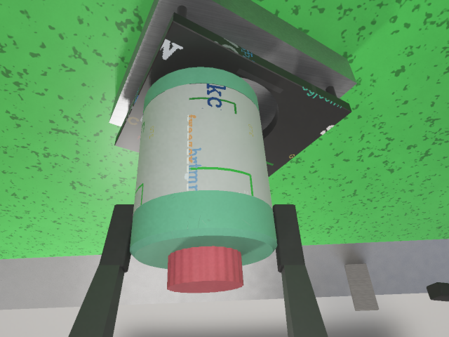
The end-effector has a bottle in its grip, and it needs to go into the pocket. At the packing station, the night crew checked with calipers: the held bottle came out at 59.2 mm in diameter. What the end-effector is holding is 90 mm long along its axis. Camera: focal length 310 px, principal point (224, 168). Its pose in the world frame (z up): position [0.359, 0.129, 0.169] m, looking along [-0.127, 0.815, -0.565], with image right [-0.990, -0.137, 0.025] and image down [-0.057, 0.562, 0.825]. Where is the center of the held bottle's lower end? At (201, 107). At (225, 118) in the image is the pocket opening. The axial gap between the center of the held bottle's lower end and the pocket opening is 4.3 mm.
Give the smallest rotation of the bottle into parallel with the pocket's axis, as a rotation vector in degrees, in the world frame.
[5, 2, 0]
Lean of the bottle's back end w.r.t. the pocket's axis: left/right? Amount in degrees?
Right, 2°
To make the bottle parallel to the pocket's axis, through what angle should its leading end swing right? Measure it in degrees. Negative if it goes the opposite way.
2
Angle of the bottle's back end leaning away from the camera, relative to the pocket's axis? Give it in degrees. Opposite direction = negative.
5
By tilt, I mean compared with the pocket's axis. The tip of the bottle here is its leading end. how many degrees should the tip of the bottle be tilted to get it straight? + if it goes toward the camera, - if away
-5°
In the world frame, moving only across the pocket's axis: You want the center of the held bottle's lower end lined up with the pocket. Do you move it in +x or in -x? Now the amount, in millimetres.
-x, 14.6 mm
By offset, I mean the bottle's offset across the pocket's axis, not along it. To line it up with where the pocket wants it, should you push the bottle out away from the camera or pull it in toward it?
Push out
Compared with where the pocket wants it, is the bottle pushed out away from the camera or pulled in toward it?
Pulled in
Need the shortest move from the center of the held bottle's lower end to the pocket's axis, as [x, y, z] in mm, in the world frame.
[-14.6, 11.4, 0.0]
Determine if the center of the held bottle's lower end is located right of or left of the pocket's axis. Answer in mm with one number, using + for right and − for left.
-13.2
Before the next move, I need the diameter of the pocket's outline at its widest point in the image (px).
106 px
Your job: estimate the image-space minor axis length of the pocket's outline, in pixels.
74 px
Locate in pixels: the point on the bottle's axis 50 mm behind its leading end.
(203, 193)
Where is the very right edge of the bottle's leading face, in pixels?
(253, 106)
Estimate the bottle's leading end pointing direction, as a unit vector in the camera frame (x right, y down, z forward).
[-0.05, -0.87, 0.49]
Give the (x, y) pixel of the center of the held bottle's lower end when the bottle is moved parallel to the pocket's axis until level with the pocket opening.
(201, 101)
